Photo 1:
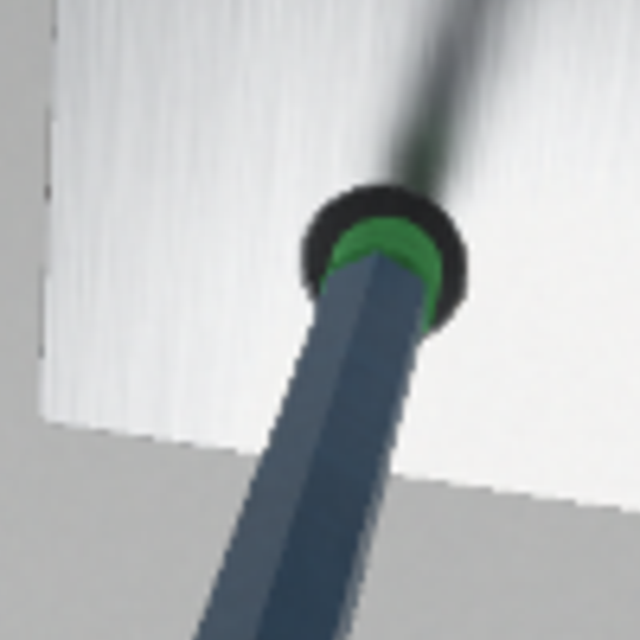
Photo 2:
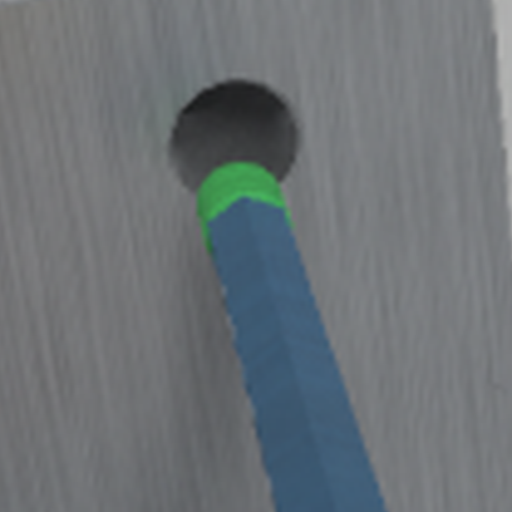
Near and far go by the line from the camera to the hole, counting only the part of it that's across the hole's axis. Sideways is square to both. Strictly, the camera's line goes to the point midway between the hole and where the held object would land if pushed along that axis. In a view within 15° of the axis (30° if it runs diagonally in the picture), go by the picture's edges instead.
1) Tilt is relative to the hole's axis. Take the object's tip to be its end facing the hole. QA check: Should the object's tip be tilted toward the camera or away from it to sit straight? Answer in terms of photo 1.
The tip should be tilted 3° toward the camera.
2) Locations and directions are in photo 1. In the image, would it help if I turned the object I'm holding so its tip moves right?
Yes
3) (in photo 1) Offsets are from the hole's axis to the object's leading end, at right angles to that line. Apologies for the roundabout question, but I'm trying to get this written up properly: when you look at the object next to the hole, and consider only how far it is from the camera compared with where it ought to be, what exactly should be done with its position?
Move it farther from the camera
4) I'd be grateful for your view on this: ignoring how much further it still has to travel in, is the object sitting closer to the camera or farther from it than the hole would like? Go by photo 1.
closer
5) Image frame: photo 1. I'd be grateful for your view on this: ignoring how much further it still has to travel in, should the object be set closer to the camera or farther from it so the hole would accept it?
farther
